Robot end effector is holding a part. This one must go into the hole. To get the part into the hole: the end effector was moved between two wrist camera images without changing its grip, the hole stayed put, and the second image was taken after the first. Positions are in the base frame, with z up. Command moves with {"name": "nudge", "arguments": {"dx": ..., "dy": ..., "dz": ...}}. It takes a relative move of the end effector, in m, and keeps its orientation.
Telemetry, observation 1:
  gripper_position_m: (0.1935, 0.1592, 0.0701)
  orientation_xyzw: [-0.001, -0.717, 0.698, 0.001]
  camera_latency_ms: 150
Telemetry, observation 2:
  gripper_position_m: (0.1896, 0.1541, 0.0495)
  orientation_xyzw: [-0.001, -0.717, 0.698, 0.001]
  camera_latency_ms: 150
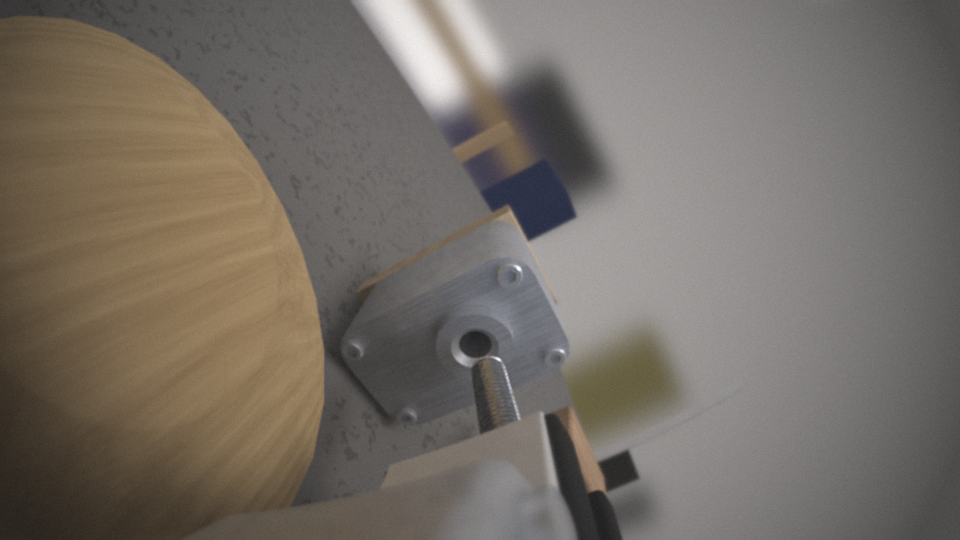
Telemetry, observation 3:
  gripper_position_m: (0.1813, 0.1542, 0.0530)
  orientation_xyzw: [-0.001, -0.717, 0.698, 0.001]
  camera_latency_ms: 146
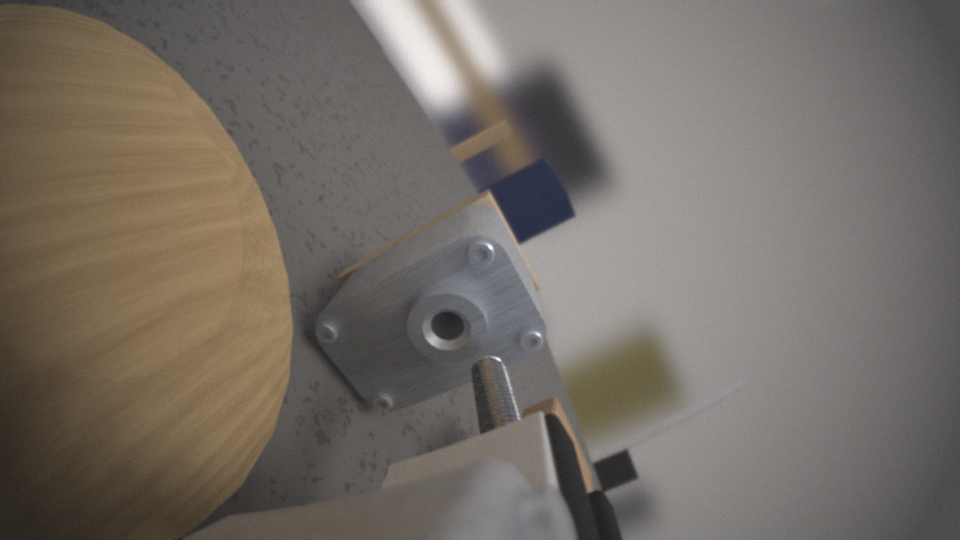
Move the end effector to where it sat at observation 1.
{"name": "nudge", "arguments": {"dx": 0.0122, "dy": 0.0050, "dz": 0.0171}}
